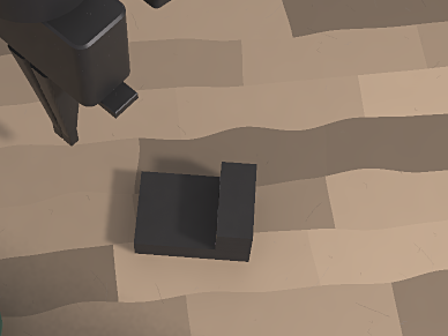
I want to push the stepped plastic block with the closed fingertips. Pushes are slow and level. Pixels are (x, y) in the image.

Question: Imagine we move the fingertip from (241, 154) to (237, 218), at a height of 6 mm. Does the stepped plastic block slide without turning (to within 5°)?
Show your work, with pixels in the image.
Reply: In the image, it goes mostly down.
The center of mass is at (206, 213). Projected to the push's height, it's at (205, 218).
The push's line passes right of the center of mass.
Pushing down, right of the center of mass, turns it clockwise.
Answer: No
